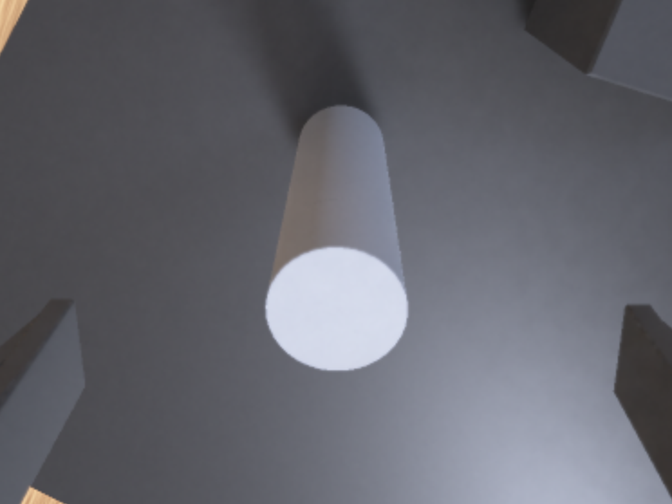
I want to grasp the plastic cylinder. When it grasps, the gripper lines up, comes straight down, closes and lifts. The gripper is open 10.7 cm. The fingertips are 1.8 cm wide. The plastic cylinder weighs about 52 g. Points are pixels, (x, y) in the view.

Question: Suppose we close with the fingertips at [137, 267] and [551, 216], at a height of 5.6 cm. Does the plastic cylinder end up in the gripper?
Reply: Yes.
